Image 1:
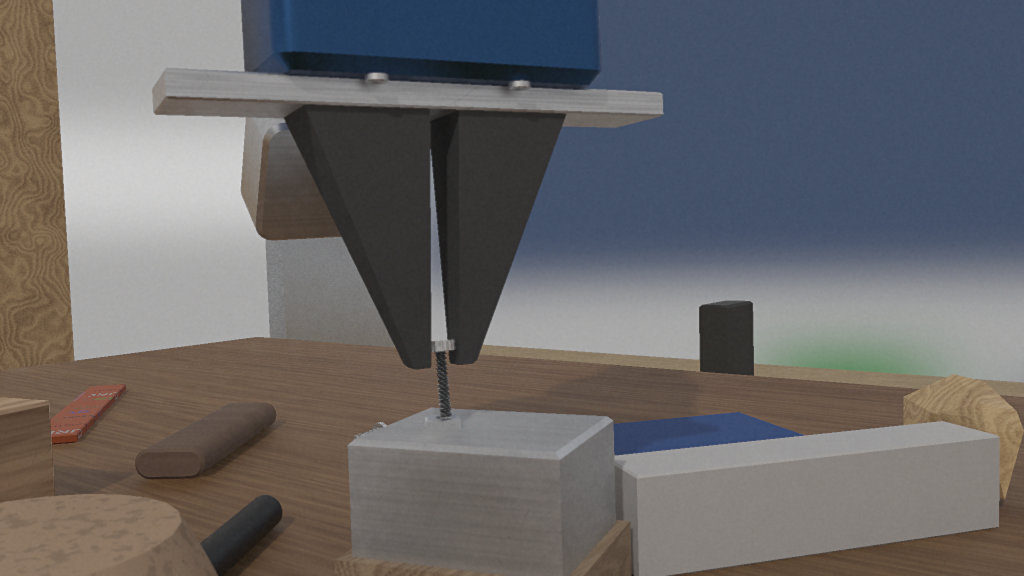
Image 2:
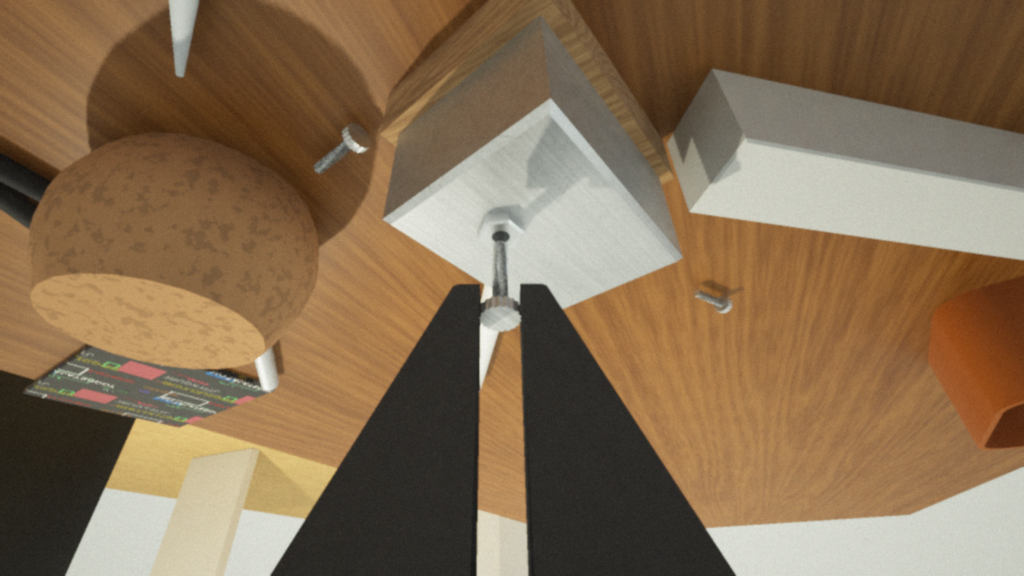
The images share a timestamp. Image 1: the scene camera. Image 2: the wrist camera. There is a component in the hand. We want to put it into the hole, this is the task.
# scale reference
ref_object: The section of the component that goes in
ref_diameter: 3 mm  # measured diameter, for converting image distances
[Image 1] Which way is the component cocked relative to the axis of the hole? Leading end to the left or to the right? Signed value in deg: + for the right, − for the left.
3

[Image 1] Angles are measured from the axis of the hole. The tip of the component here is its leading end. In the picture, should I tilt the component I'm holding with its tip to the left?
Yes

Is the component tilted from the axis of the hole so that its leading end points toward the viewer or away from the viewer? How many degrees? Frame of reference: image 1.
Toward, 6°

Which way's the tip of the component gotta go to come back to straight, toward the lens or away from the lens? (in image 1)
Away

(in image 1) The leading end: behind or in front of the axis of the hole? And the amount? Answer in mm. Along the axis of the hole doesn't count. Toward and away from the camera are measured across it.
In front, 2 mm

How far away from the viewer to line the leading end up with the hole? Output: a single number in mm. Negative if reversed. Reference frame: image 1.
2

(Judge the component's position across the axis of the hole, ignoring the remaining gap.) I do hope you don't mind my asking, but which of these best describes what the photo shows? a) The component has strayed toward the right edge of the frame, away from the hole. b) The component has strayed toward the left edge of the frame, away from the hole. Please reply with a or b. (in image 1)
a

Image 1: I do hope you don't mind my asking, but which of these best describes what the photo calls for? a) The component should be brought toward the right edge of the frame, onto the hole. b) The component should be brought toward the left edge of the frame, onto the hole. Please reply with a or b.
b
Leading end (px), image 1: (446,417)
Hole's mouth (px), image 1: (442,417)
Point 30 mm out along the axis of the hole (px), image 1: (438,290)
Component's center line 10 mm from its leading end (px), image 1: (442,374)
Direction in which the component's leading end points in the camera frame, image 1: [0.09, 1.00, -0.04]
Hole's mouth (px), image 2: (500,236)
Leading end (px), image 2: (500,246)
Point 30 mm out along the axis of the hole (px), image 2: (502,384)
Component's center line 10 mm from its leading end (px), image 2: (500,284)
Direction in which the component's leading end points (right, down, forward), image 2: [-0.02, -0.76, 0.65]
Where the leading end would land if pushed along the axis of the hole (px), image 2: (500,244)
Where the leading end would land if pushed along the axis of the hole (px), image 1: (446,419)
